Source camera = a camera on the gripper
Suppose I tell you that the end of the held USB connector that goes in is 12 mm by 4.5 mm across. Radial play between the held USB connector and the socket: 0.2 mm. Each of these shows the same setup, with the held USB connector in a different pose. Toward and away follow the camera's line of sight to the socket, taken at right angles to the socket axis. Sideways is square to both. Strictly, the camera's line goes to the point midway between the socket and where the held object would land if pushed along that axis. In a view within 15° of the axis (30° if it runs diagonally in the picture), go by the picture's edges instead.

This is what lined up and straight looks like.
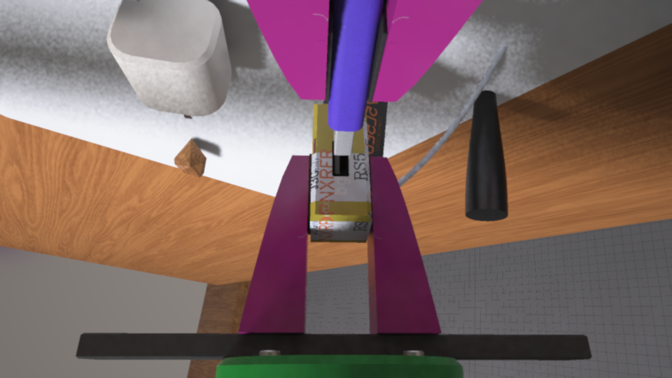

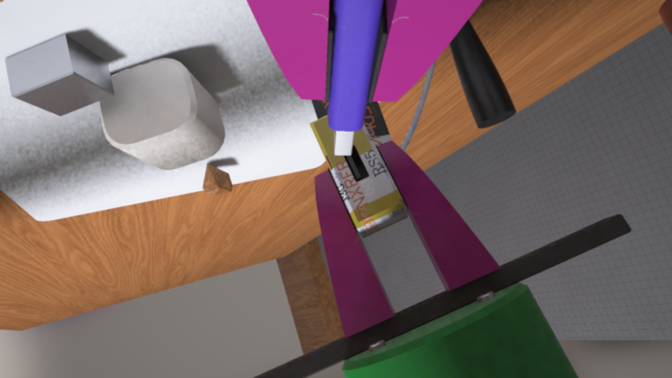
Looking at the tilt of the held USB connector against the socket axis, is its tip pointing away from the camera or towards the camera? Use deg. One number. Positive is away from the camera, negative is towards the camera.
-6.1
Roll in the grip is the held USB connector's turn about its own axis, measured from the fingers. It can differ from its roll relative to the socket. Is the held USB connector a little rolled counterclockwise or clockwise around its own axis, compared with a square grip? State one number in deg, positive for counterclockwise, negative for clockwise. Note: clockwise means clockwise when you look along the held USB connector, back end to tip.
0.0
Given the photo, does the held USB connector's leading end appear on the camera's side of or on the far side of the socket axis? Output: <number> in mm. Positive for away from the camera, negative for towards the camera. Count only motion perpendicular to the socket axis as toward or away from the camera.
-2
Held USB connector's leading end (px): [342, 137]
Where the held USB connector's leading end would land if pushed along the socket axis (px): [355, 168]
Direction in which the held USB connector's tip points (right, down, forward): [-0.04, 0.49, 0.87]

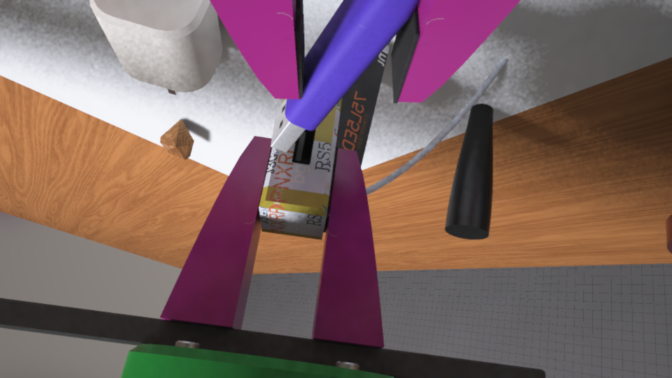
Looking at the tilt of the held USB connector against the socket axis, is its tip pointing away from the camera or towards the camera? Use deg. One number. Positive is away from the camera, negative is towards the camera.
-1.6
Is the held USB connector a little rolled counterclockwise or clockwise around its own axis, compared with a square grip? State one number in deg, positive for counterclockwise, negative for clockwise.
-3.4
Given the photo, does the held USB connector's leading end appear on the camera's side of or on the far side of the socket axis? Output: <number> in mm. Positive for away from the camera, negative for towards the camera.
1
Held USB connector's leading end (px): [281, 132]
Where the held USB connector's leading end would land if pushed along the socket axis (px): [281, 139]
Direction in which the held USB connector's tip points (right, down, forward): [-0.51, 0.46, 0.72]

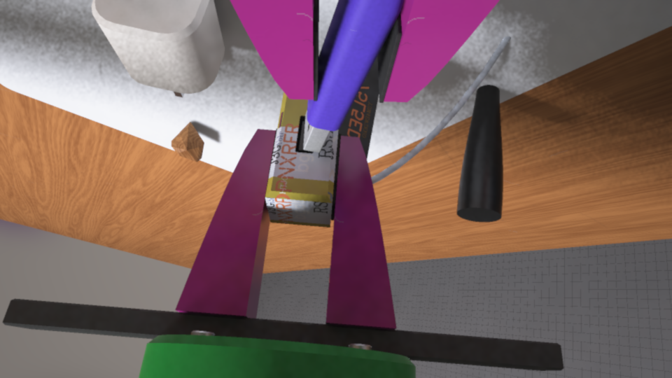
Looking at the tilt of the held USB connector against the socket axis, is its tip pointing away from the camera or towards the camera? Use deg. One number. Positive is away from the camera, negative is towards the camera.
2.4
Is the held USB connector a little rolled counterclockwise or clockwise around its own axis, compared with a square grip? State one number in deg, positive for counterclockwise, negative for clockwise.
-1.7
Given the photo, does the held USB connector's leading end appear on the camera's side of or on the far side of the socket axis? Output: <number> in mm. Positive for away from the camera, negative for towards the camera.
0
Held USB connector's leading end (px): [312, 132]
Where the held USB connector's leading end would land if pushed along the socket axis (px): [312, 134]
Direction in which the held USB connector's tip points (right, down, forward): [-0.29, 0.45, 0.85]

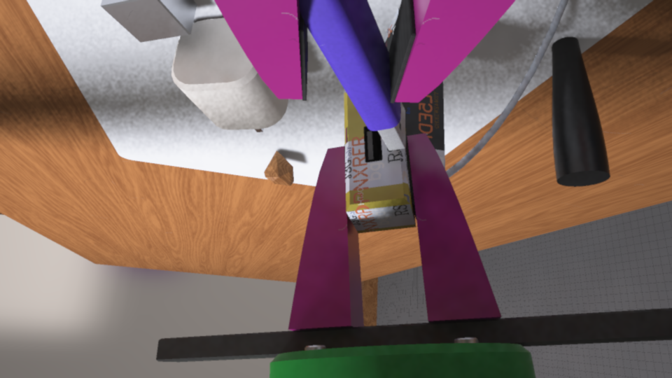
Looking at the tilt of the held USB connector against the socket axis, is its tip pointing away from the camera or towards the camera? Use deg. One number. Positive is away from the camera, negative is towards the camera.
1.2
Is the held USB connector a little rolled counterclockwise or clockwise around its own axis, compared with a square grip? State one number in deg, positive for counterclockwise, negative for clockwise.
-4.2
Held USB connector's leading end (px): [397, 130]
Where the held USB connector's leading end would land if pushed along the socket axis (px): [399, 138]
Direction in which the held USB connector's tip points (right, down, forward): [0.38, 0.41, 0.83]

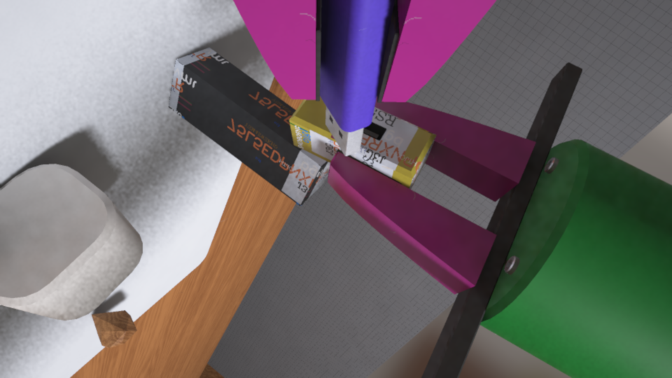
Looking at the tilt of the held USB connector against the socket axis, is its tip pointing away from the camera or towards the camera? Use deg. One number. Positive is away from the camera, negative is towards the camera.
-4.8
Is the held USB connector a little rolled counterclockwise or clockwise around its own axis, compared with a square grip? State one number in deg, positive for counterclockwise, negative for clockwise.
26.7
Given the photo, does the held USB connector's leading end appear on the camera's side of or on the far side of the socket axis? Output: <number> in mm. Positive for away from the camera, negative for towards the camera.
-9
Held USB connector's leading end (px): [342, 137]
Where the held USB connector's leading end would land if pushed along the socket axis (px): [342, 152]
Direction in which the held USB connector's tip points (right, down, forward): [-0.04, 0.49, 0.87]

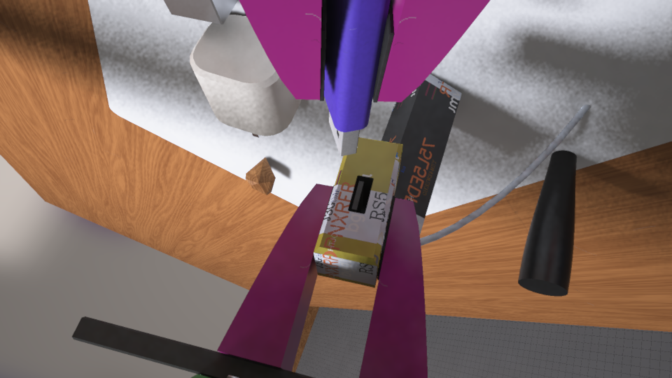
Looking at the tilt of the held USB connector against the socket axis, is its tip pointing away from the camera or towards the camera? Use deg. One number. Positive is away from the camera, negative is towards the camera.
4.7
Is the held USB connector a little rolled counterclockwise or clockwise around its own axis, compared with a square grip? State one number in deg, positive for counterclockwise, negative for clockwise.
14.8
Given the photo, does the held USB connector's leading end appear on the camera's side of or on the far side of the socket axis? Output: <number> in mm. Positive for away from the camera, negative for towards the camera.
10
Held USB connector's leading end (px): [342, 137]
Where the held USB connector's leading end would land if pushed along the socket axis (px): [343, 164]
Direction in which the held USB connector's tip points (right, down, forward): [-0.04, 0.49, 0.87]

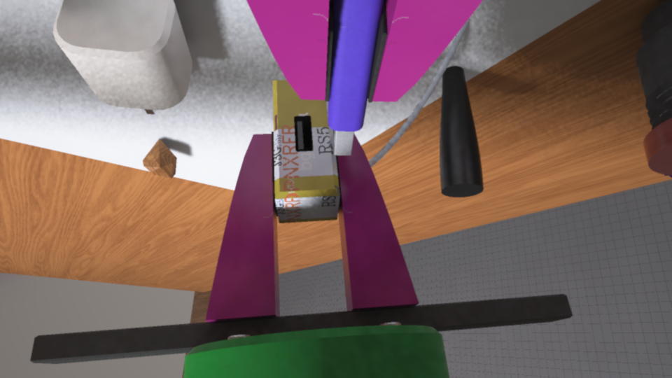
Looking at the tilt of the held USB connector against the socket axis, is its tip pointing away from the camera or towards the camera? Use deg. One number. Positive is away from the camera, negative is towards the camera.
0.0
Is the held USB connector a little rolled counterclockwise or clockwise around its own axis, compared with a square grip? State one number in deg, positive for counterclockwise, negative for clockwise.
0.0
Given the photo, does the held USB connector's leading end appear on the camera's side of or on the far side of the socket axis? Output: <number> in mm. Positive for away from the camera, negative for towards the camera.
-3
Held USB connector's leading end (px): [342, 137]
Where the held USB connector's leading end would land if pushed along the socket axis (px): [341, 143]
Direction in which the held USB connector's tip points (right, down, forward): [-0.04, 0.49, 0.87]
